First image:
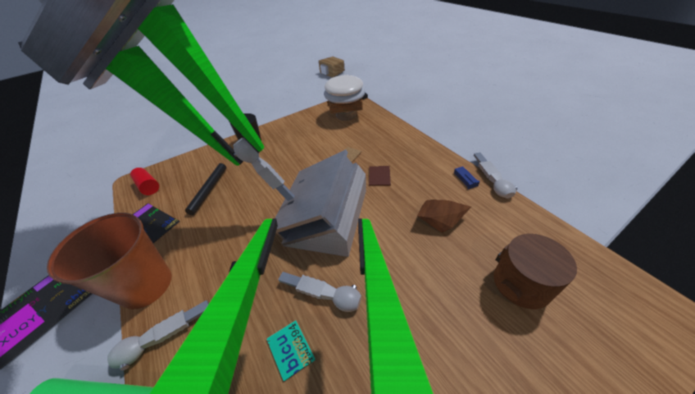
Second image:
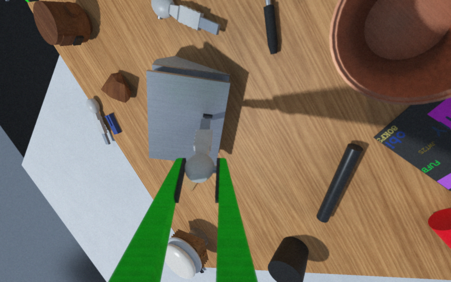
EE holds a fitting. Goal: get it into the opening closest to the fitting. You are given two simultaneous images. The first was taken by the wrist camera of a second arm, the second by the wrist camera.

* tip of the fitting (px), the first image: [291, 198]
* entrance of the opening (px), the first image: [290, 202]
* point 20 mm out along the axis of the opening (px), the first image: [276, 188]
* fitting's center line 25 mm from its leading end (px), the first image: [273, 179]
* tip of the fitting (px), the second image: [205, 120]
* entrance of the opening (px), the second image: [207, 116]
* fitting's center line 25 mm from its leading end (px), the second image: [203, 137]
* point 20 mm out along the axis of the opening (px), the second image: [206, 127]
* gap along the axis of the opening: 2.2 mm
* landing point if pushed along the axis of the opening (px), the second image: [206, 119]
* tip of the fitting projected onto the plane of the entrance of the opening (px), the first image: [292, 200]
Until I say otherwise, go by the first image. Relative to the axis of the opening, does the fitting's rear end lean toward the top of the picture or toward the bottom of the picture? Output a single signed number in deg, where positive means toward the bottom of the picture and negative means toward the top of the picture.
-3
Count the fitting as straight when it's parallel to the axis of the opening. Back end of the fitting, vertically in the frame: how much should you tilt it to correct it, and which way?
3°, down
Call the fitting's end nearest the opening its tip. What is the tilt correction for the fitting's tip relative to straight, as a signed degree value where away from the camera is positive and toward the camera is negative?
+2°
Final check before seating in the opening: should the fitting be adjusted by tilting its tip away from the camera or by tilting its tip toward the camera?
It should be adjusted by tilting its tip 2° away from the camera.
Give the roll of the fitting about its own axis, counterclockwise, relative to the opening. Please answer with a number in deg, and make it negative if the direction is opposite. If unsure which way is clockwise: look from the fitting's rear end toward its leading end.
9
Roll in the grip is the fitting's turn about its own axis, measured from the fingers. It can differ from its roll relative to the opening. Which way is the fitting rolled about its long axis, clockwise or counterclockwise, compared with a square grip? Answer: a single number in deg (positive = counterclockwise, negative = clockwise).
0
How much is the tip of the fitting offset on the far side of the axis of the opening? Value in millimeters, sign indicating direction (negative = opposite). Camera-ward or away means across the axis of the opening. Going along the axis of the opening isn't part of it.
1.3
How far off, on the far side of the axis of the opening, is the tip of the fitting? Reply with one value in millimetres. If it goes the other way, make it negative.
1.3
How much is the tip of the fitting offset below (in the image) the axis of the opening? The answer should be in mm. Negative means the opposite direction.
-3.2
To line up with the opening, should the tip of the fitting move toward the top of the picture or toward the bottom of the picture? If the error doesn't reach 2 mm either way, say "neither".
down
